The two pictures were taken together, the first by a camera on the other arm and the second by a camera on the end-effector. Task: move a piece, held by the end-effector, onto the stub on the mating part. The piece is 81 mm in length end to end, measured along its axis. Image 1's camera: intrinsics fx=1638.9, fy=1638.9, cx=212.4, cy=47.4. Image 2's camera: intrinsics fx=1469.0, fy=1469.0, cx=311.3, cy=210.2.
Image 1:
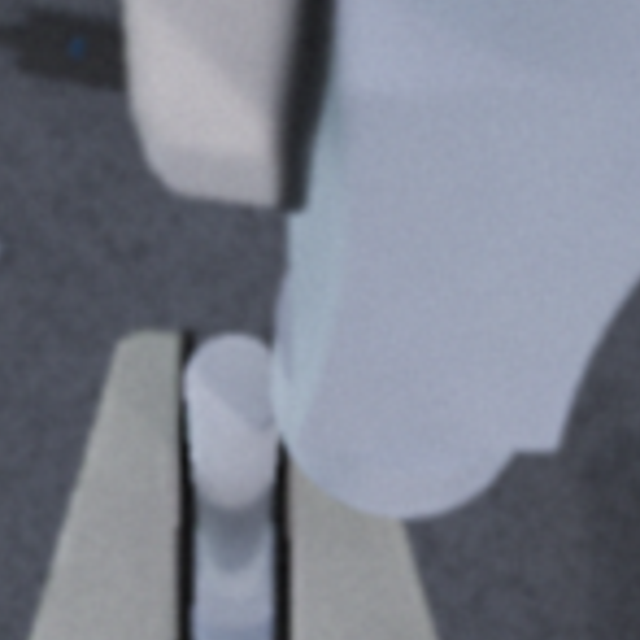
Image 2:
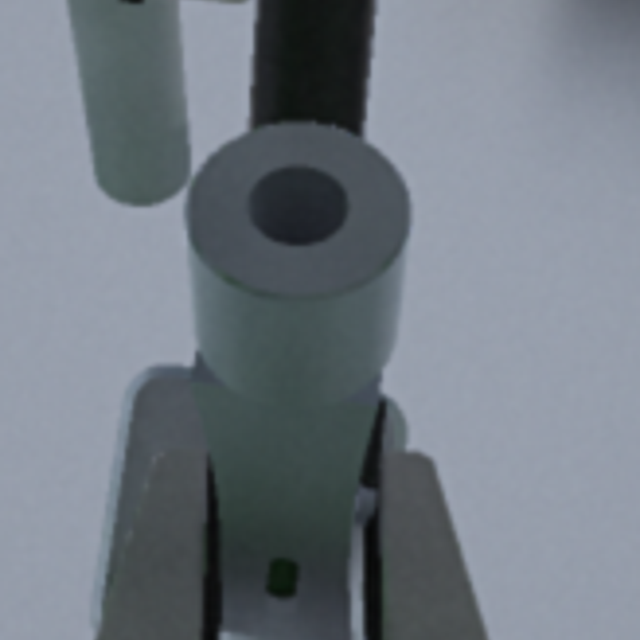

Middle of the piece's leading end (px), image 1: (396, 390)
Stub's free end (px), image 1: (234, 383)
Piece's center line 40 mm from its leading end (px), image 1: (514, 53)
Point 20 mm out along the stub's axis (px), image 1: (234, 262)
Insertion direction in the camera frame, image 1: [0.01, 0.44, 0.90]
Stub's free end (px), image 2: (143, 168)
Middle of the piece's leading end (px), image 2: (298, 205)
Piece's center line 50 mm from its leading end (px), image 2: (292, 580)
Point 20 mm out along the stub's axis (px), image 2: (167, 368)
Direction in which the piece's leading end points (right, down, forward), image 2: [0.02, -0.62, -0.79]
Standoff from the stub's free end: 3.0 mm
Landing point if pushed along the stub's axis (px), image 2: (298, 170)
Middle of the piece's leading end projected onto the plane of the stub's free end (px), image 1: (391, 405)
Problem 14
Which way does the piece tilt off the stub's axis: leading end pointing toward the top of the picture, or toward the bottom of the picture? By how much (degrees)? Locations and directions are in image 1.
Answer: 0 degrees
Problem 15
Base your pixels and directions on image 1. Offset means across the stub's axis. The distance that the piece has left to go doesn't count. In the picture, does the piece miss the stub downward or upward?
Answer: It misses downward in the picture.
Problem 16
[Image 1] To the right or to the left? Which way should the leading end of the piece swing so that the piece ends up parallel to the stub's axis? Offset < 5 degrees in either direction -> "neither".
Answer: neither
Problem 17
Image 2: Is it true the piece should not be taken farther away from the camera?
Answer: No
